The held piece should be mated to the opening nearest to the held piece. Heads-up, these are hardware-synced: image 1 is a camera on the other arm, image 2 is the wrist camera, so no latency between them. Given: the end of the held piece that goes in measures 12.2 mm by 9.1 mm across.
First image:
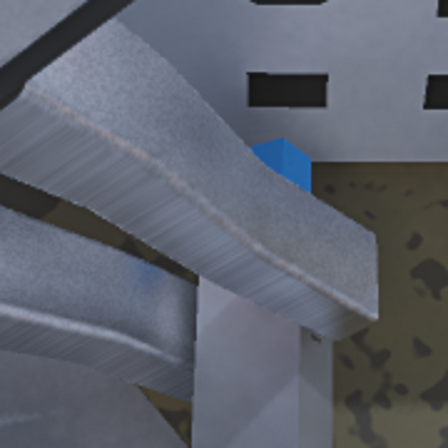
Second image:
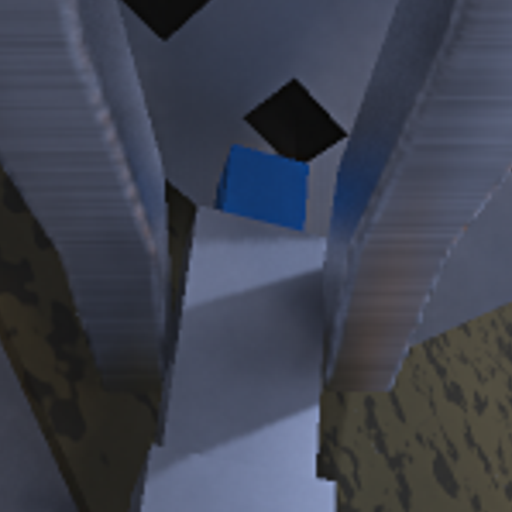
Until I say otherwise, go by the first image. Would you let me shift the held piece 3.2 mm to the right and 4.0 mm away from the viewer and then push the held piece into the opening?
Not yet. That move goes the wrong way. Swing the held piece's tail end 4° toward the viewer, pivoting on its tip. Turn it 33° clockwise, as seen from its tail end. Move the held piece 3.2 mm to the right and 4.0 mm toward the viewer. Then guide it straight in.
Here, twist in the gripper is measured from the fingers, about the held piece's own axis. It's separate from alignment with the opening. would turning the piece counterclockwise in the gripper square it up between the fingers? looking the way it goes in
yes
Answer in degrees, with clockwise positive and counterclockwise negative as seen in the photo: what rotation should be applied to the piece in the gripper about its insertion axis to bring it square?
-14°
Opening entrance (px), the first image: x=287, y=90
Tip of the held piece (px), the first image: x=267, y=155
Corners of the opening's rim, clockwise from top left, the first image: x=246, y=72, x=328, y=73, x=326, y=108, x=248, y=107
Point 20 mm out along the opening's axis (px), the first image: x=286, y=189
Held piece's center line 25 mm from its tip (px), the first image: x=264, y=291
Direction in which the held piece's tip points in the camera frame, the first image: [-0.03, -0.86, 0.50]
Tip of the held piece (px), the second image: x=262, y=174
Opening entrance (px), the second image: x=295, y=126
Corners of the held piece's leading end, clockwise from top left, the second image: x=233, y=143, x=306, y=163, x=288, y=202, x=219, y=184
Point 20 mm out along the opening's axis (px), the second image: x=295, y=216
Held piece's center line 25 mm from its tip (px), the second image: x=248, y=303
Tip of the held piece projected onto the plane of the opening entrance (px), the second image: x=263, y=127
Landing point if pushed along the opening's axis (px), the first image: x=268, y=102
